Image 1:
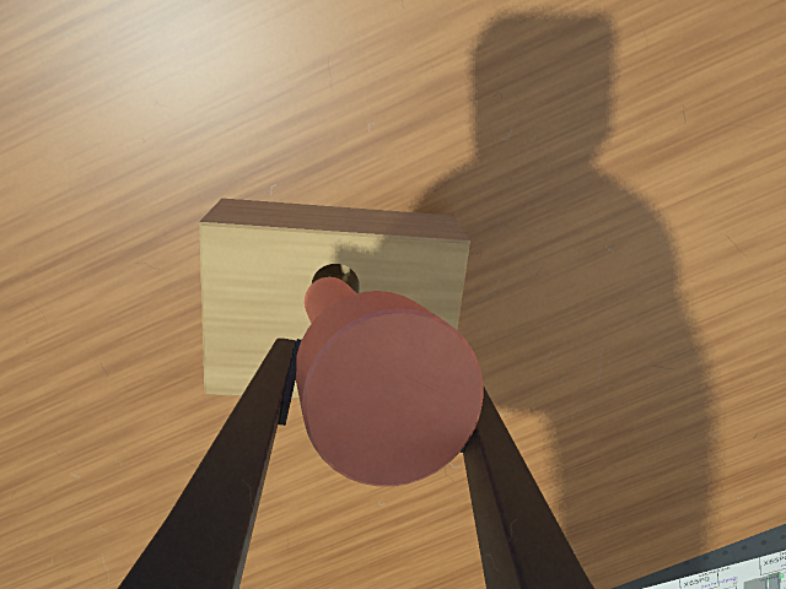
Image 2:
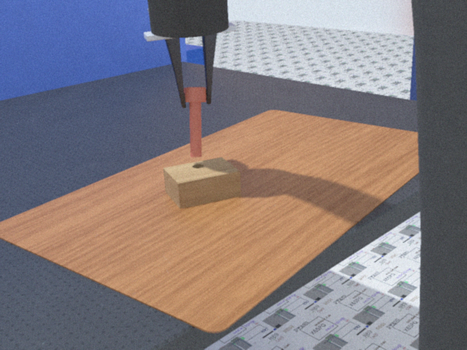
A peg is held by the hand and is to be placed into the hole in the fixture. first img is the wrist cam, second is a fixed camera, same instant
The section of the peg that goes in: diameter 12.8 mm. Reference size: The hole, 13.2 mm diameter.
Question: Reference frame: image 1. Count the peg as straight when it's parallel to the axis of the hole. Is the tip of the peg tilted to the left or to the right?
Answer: The tip is tilted to the left.
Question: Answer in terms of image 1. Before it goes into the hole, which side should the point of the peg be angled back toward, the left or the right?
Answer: It should be angled back toward the right.
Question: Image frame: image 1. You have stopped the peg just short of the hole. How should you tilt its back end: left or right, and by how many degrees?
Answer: Left, 7°
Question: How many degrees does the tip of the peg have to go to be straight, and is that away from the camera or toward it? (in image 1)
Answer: 13°, toward the camera
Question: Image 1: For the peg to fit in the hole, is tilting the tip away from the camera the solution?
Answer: No
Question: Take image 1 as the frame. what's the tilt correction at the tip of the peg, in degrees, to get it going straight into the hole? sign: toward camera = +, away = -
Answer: +13°
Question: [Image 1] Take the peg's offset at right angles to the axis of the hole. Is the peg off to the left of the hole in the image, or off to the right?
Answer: It's off to the left.
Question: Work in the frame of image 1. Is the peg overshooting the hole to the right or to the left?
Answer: left
